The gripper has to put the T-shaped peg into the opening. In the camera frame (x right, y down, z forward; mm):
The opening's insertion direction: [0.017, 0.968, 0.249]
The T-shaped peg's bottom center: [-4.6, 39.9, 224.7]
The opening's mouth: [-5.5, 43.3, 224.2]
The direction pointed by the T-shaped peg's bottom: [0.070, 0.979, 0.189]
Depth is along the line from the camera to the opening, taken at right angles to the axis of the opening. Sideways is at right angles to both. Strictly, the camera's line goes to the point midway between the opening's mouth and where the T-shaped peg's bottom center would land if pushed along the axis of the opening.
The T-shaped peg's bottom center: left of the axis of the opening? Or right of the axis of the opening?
right
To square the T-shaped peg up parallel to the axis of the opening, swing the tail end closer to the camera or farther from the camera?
closer
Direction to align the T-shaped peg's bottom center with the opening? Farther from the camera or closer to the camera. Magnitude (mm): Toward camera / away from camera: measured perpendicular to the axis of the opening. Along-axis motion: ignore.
1 mm closer
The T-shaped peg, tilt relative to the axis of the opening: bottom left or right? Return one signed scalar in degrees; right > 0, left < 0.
2.9
